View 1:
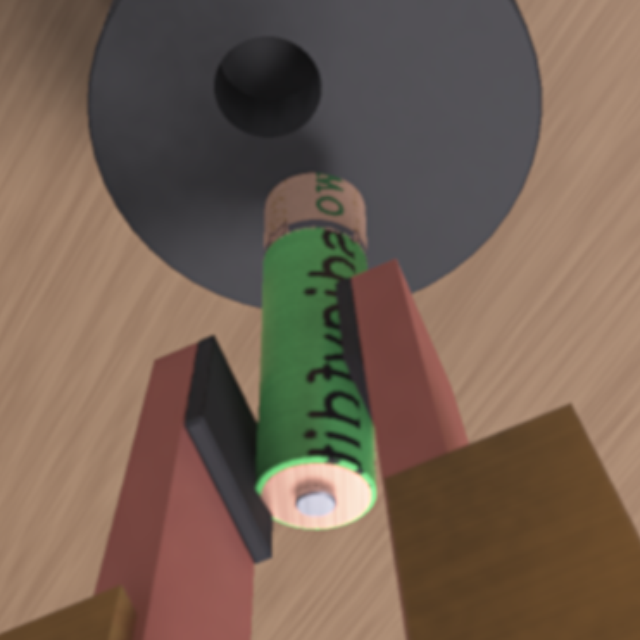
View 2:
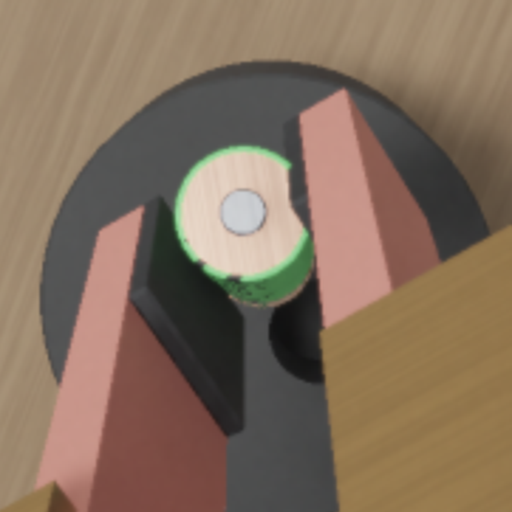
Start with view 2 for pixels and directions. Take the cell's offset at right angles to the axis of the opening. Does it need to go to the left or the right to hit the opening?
right
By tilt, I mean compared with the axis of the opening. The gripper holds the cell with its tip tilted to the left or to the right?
The tip is tilted to the right.
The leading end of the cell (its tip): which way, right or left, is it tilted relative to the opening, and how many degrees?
Right, 2°
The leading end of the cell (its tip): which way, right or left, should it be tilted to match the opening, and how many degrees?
Left, 2°
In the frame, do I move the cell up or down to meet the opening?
down
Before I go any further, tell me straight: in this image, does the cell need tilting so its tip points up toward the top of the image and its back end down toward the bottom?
Yes
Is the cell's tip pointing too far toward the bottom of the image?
Yes
